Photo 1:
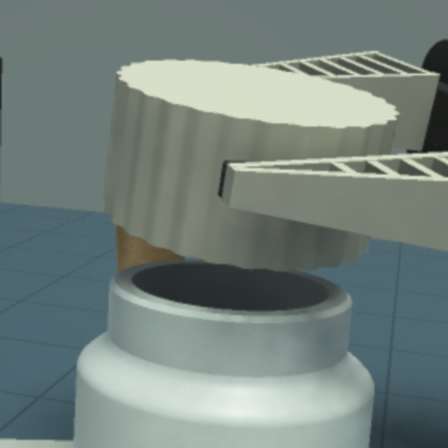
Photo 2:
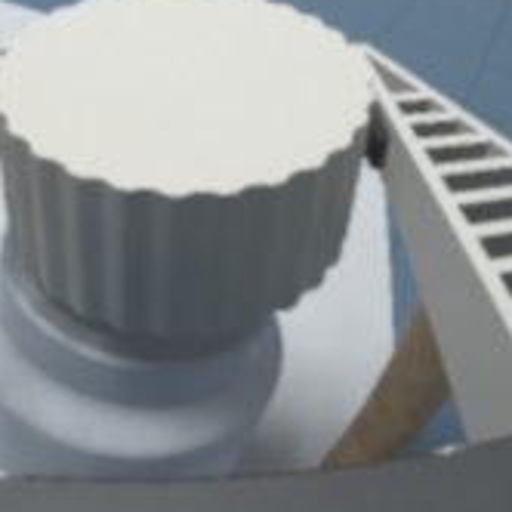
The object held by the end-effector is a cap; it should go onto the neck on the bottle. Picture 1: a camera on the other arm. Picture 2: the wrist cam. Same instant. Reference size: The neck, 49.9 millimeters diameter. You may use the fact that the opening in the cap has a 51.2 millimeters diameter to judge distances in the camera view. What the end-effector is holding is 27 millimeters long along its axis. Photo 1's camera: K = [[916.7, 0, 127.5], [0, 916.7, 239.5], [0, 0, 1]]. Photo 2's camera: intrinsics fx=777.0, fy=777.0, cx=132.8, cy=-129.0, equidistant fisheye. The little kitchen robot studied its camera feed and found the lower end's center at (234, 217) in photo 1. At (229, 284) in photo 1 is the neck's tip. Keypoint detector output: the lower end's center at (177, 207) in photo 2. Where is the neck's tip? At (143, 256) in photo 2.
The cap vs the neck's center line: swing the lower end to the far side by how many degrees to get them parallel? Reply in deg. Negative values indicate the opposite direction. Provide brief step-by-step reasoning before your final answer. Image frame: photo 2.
Lower end at (177, 207)
20 mm back along its center line: (181, 109)
If it were straight, that would be at (206, 110)
The difference has a component of 3.9 px to the near side
At about 3.51 px/mm, that's 3.9 / 3.51 = 1.1 mm
Its top leans asin(1.1 / 20) = 3° that way, so its lower end points to the far side
So: -3
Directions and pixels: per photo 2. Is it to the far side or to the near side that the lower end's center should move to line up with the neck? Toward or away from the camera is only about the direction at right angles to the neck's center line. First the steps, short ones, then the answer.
Photo 2: lower end at (177, 207), neck at (143, 256)
Photo 1: lower end at (234, 217), neck at (229, 284)
Let g be the gap along the axis, d the offset away from photo 2's camera, and s the offset to the right in photo 2
s ≈ 3.2 mm
In photo 2 it looks 9.4 mm out along the axis: 0.72 g + 0.69 d - 0.01 s = 9.4
In photo 1 it looks 0.0 mm across the axis (right is positive): -0.98 d - 0.2 s = 0.0
Solving: g = 13.7 mm, d = -0.7 mm
So: Far side
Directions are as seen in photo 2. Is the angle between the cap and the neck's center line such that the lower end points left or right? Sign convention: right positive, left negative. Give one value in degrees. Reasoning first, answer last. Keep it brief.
Lower end at (177, 207)
20 mm back along its center line: (181, 109)
If it were straight, that would be at (206, 110)
The difference has a component of 23.9 px left
At about 6.64 px/mm, that's 23.9 / 6.64 = 3.6 mm
Its top leans asin(3.6 / 20) = 10° that way, so its lower end points right
So: 10
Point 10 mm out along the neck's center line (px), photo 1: (233, 237)
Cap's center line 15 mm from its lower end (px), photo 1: (246, 148)
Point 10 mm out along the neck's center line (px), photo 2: (155, 216)
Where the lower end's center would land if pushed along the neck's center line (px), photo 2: (160, 264)
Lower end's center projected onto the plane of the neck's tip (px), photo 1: (230, 280)
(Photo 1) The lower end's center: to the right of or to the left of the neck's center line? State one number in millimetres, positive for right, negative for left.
0.0
